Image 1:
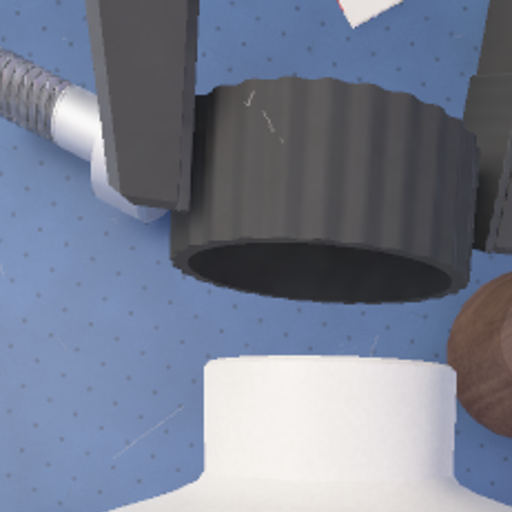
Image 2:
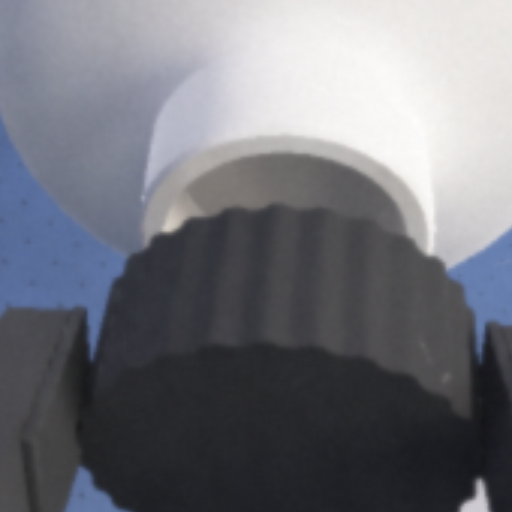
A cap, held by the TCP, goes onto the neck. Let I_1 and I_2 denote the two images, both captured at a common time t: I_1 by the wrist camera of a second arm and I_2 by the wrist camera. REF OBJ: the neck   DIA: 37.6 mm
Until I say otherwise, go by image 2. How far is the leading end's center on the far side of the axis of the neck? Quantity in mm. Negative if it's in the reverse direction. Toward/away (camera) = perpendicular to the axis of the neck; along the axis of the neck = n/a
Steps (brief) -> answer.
Image 2: leading end at [290, 337], neck at [286, 244]
Image 1: leading end at [321, 277], neck at [331, 366]
Let g be the gap along the axis, d the offset away from image 2's camera, and s the offset to the right in image 2
s ≈ 0.9 mm
In image 2 it looks 11.0 mm out along the axis: 0.72 g + 0.69 d = 11.0
In image 1 it looks 13.1 mm out along the axis: 1.0 g - 0.07 d + 0.03 s = 13.1
Solving: g = 13.2 mm, d = 2.1 mm
So: 2.1

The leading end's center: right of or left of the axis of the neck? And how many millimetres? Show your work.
Leading end at [290, 337], neck at [286, 244]
Gap along the axis ≈ 13.2 mm
Pushed straight on, it lands at [293, 256]
Its miss has a component of 7.4 px right
Scale that way ≈ 7.82 px/mm
Offset = 7.4 / 7.82 = 0.9 mm
So: Right, 0.9 mm

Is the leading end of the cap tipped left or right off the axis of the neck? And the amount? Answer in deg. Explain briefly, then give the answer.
Leading end at [290, 337]
10 mm back along its center line: [284, 406]
If it were straight, that would be at [288, 406]
The difference has a component of 3.8 px left
At about 8.82 px/mm, that's 3.8 / 8.82 = 0.4 mm
Its rear end leans asin(0.4 / 10) = 2° that way, so its leading end points right
So: Right, 2°
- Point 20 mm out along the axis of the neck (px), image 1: [333, 227]
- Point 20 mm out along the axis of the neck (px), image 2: [281, 371]
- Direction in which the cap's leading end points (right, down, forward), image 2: [0.05, -0.76, 0.65]
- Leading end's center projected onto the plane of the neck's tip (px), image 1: [320, 367]
